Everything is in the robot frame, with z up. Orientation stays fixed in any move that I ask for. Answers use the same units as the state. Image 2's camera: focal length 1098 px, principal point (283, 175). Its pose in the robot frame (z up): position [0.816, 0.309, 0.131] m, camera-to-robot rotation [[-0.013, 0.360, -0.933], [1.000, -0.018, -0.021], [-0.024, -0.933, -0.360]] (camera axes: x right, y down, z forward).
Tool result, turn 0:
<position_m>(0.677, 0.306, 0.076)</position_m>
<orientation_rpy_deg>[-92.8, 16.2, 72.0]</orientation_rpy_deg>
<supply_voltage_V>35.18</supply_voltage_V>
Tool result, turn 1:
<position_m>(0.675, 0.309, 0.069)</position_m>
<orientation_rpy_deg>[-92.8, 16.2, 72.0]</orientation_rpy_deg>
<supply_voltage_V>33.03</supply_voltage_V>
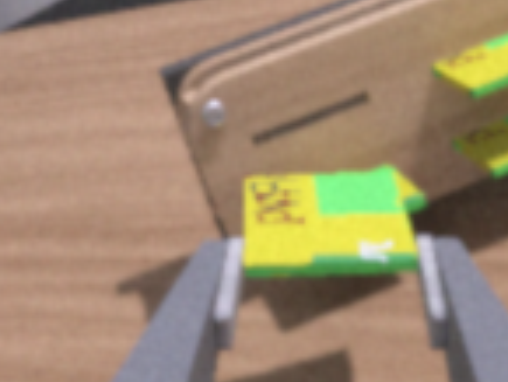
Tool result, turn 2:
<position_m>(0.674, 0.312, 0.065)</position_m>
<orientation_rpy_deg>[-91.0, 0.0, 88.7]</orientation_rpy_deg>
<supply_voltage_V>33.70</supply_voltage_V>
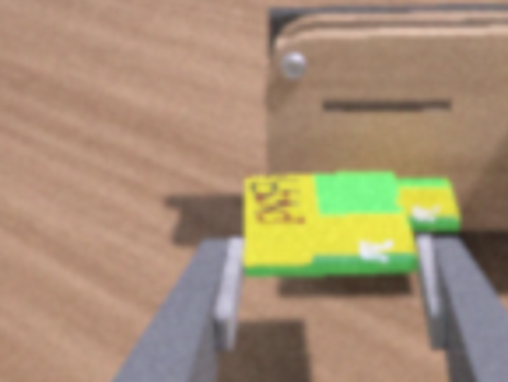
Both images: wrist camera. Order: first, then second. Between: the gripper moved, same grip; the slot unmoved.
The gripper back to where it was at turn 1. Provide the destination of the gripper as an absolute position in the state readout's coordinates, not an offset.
(0.675, 0.309, 0.069)
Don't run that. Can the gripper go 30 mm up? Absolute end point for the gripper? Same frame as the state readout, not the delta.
(0.674, 0.312, 0.095)
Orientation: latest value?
[-91.0, 0.0, 88.7]
